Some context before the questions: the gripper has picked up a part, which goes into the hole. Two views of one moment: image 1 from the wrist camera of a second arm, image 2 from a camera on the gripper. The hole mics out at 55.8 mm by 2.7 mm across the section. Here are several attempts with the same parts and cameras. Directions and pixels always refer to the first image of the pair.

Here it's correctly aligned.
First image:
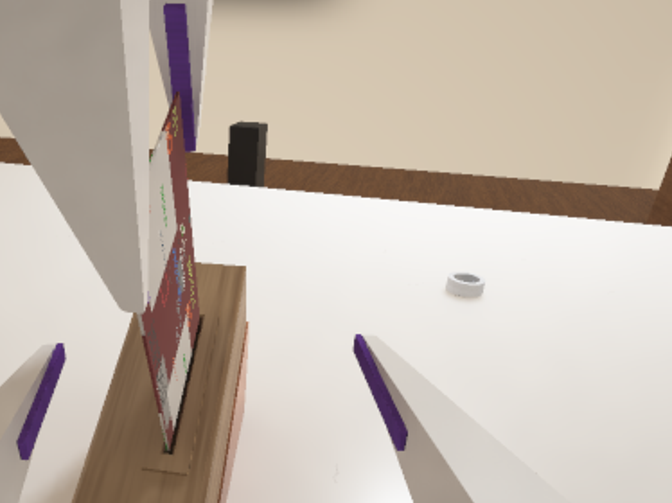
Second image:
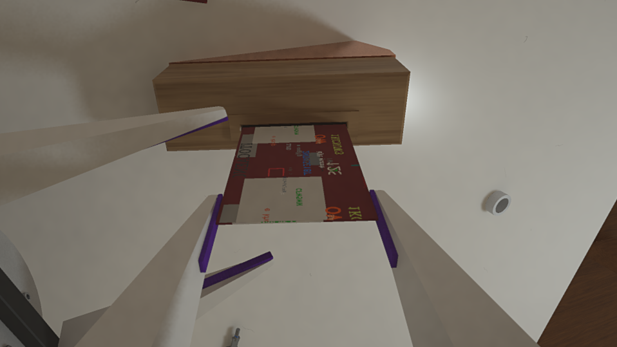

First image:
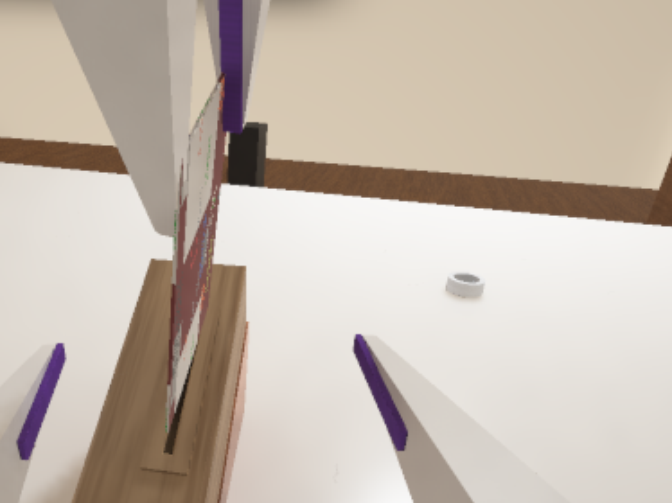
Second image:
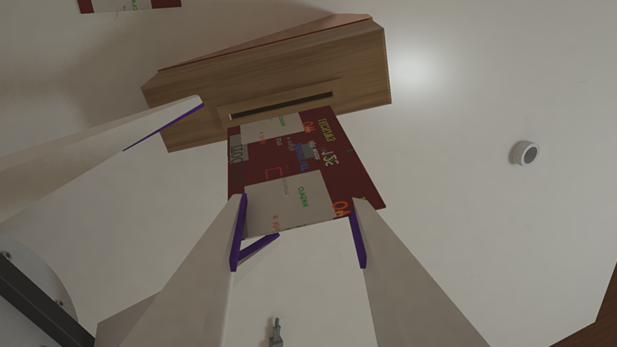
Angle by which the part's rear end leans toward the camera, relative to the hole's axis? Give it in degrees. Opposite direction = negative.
-4

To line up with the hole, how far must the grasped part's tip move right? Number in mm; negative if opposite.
-1.9

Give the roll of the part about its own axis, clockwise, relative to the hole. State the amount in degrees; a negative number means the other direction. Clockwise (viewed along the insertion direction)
3

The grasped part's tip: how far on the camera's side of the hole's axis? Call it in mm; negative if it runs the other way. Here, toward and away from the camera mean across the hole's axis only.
2.1
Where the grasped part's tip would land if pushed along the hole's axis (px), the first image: (190, 382)

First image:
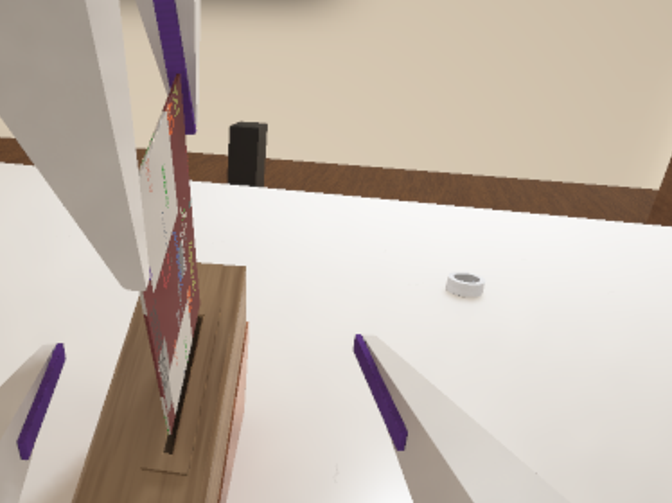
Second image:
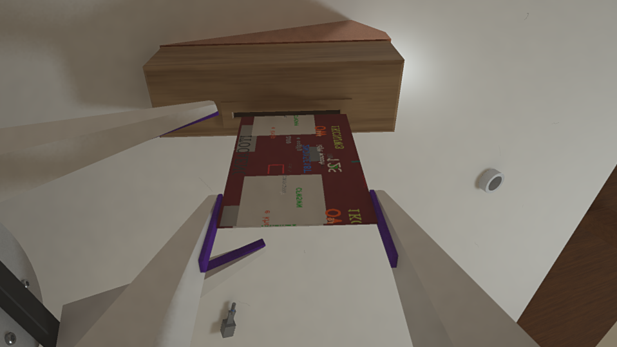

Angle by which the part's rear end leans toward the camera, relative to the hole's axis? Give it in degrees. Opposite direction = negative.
0

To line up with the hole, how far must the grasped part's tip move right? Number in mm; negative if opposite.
-0.9

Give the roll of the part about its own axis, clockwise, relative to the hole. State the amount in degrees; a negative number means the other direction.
0

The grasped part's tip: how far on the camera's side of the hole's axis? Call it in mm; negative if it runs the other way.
-3.6
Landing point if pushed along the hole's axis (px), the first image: (186, 369)

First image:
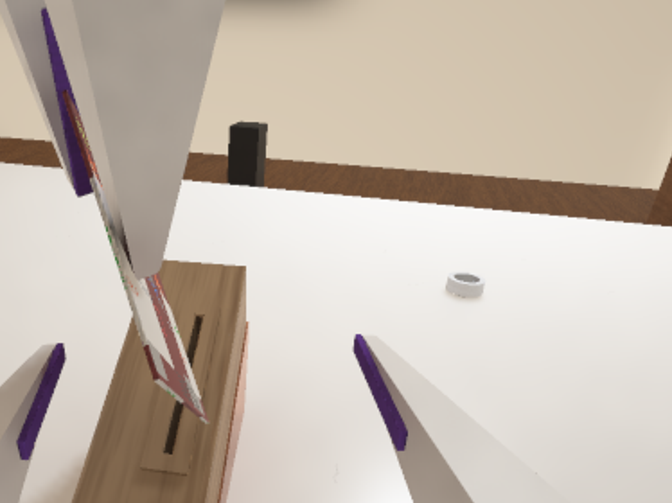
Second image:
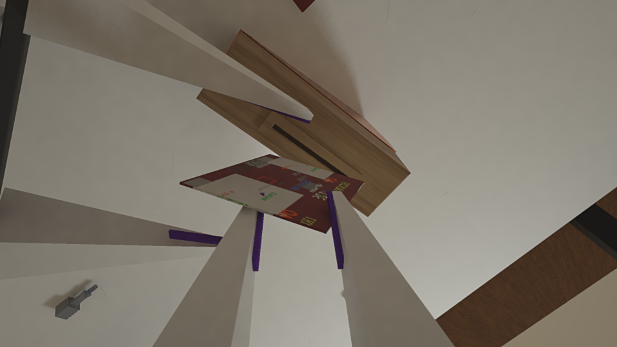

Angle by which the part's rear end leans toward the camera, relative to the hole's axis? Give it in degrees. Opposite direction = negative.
25

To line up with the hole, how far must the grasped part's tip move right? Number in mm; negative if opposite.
-0.1

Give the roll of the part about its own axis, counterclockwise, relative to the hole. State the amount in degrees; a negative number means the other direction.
26
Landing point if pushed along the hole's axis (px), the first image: (184, 378)

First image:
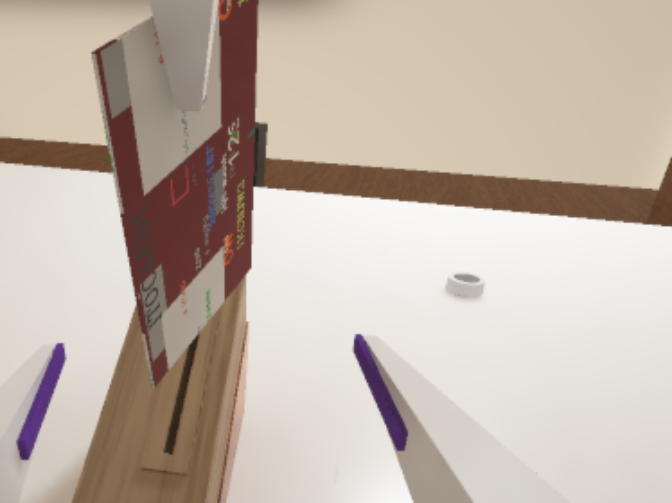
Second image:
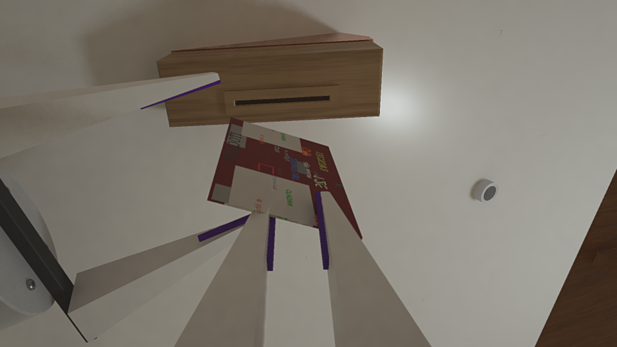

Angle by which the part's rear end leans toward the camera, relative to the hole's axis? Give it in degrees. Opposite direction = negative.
-3

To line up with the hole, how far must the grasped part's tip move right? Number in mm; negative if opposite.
-8.4

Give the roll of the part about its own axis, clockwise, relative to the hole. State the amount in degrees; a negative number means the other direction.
22

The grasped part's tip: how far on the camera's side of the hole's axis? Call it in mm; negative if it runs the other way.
3.0
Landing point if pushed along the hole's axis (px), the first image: (210, 382)
